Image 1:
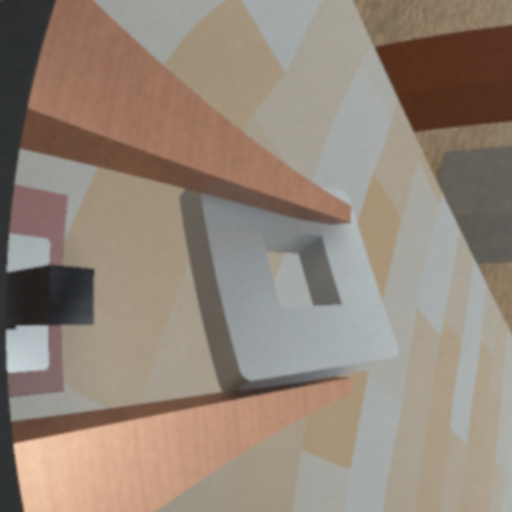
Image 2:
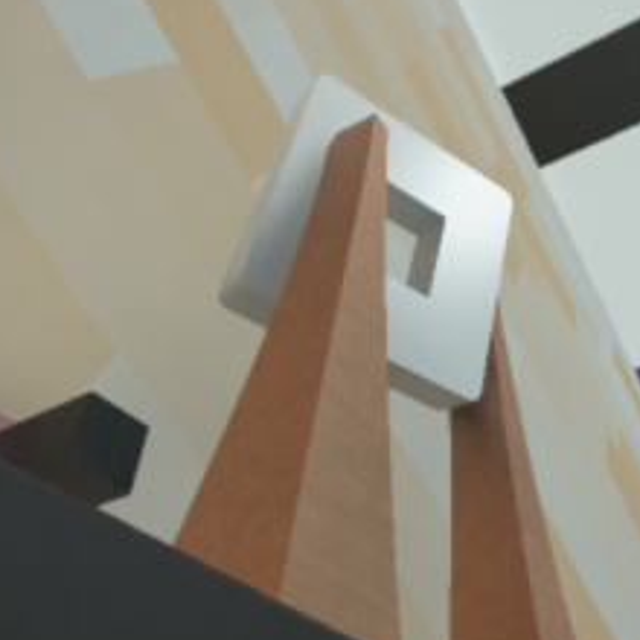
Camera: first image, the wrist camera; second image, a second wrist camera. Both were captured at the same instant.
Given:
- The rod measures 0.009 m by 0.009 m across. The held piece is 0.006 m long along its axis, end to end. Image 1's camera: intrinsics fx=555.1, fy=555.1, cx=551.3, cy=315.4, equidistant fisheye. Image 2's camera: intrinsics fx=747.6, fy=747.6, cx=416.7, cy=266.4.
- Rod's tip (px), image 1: (72, 295)
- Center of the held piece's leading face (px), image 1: (279, 286)
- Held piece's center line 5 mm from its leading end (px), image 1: (299, 270)
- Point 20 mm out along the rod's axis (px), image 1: (144, 290)
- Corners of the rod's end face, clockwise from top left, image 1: (50, 264), (94, 268), (93, 325), (49, 325)
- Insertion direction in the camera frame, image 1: [-0.99, 0.02, 0.16]
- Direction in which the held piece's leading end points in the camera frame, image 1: [-0.83, 0.39, 0.40]
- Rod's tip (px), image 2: (111, 442)
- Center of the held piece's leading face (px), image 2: (369, 252)
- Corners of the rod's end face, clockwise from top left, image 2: (92, 390), (149, 426), (130, 495), (67, 460)
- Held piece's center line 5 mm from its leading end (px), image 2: (394, 235)
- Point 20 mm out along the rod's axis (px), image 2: (246, 389)
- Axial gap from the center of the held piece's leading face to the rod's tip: 35.2 mm
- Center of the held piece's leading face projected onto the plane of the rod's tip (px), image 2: (135, 356)
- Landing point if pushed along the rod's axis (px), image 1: (127, 295)
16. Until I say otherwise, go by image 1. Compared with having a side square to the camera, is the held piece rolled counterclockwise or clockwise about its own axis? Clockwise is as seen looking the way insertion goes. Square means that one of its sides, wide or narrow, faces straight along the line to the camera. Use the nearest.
Clockwise
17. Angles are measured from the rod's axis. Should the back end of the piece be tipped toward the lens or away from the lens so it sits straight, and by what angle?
Away from the lens, 15°
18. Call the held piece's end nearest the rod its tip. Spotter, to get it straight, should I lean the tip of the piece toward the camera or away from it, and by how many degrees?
Toward the camera, 15°
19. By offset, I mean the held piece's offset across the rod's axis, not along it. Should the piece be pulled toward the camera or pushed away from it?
pulled
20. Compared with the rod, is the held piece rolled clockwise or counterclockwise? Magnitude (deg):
0 degrees
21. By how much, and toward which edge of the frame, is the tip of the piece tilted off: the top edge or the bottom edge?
23° toward the bottom edge
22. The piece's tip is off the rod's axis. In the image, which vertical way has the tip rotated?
Down
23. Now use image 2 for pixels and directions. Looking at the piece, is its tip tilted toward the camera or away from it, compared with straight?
away
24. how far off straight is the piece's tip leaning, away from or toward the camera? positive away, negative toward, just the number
+27°
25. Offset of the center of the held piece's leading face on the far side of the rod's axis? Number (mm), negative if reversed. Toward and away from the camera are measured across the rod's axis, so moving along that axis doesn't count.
8.7
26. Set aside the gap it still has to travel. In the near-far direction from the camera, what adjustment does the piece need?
Move it nearer the camera.
